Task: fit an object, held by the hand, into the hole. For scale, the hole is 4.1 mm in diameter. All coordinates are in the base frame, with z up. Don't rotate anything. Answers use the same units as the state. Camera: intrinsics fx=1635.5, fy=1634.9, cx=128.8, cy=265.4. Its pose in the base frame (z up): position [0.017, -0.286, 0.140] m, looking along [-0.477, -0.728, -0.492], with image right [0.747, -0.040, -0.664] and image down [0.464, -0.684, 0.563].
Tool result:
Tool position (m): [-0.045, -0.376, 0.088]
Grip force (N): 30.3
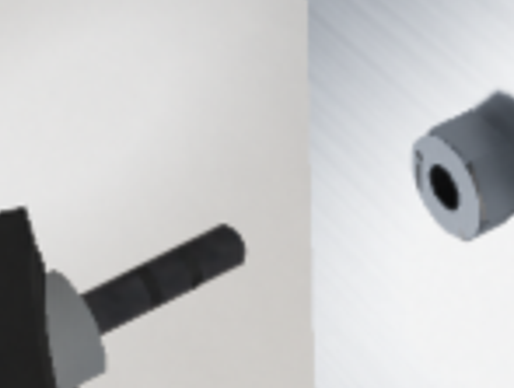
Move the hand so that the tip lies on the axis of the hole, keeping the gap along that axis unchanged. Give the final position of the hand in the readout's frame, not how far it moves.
[-0.043, -0.378, 0.089]
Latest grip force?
30.3 N
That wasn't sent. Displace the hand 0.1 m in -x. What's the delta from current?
[-0.100, 0.000, 0.000]
